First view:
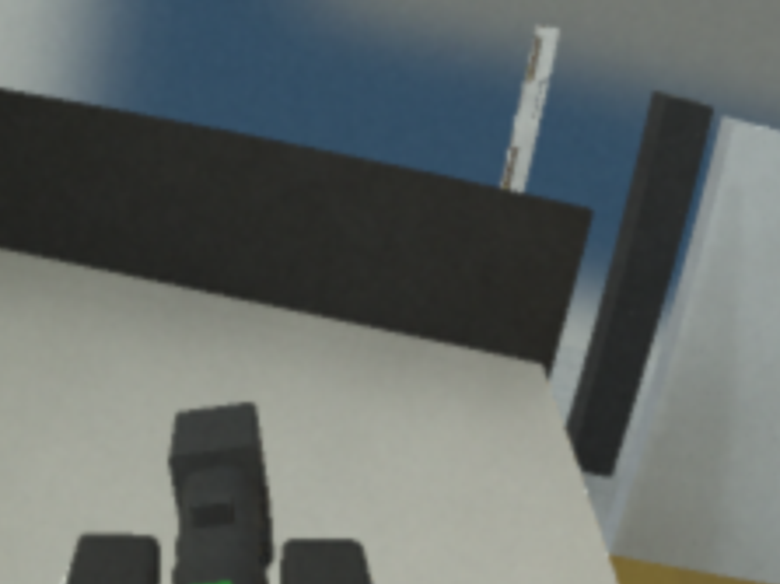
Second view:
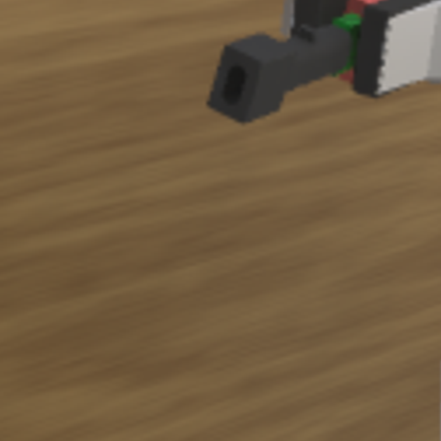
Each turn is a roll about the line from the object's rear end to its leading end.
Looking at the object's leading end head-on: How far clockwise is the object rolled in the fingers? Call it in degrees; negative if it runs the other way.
+9.8
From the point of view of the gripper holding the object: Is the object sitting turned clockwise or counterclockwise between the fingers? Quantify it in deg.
counterclockwise, 9.8°
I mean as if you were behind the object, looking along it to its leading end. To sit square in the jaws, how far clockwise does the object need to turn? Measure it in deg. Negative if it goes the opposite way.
+9.8
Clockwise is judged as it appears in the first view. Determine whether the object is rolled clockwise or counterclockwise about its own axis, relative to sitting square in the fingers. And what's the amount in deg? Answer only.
counterclockwise, 9.8°
